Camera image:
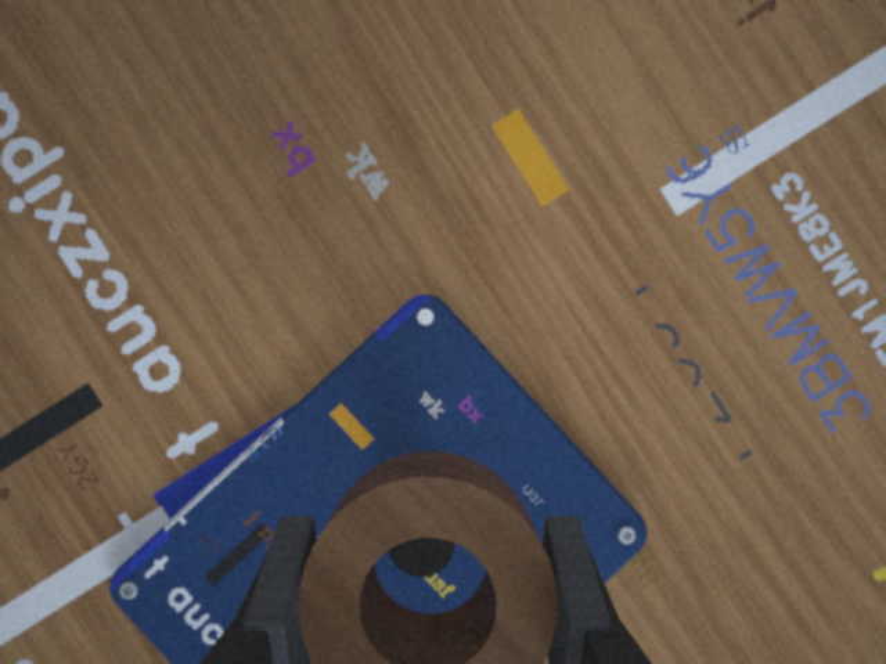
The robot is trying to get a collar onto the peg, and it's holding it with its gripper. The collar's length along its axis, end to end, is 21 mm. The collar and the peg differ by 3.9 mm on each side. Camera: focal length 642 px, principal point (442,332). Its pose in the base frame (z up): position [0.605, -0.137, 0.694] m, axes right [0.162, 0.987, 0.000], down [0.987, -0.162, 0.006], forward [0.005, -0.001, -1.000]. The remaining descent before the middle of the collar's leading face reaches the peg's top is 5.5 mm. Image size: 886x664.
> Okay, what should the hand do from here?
It's lined up and straight, so guide it straight on.
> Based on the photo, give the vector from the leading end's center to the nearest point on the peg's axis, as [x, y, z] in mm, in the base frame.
[-1.1, -1.9, 0.0]
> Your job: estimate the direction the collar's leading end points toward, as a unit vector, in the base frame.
[0.00, 0.00, -1.00]
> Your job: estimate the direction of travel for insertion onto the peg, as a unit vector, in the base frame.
[0.00, 0.00, -1.00]
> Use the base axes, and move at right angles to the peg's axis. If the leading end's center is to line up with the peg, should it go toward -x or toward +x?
-x
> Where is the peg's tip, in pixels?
(420,543)
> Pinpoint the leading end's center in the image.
(430,557)
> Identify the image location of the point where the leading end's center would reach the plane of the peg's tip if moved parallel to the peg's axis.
(431,547)
